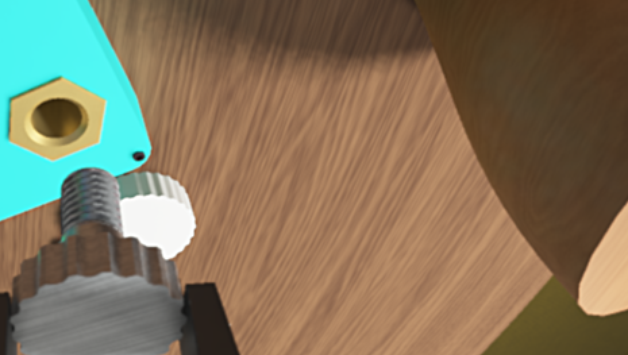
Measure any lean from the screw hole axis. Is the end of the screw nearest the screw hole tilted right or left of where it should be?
right
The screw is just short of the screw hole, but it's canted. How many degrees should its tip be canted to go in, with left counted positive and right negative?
+4°
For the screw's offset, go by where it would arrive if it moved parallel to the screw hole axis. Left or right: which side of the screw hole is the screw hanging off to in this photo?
right
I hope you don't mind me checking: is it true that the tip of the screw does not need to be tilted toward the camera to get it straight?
No
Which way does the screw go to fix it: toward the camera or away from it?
Away from the camera, 14.1 mm.
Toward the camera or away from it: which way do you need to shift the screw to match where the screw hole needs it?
Away
